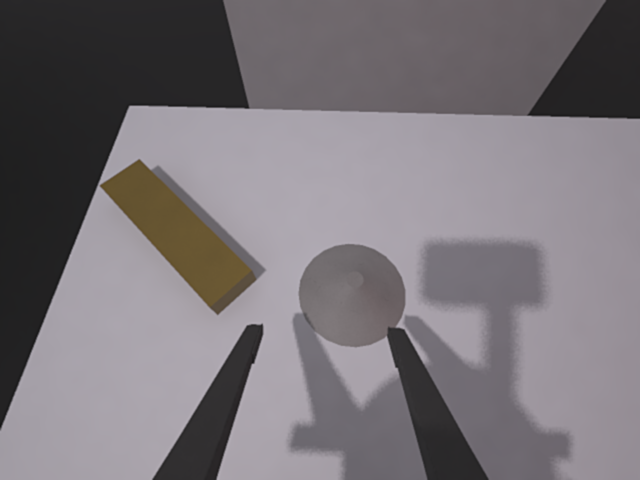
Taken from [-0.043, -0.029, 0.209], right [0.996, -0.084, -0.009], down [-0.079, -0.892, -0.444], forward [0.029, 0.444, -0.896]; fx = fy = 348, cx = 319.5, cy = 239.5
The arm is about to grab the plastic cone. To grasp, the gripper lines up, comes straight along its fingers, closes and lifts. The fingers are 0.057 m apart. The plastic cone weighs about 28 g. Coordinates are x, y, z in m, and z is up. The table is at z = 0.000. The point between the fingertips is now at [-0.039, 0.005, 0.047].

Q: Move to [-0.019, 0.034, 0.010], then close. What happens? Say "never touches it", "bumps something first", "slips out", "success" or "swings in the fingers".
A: slips out

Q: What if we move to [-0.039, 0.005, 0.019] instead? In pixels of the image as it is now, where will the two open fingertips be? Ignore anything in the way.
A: [271, 340] and [378, 342]
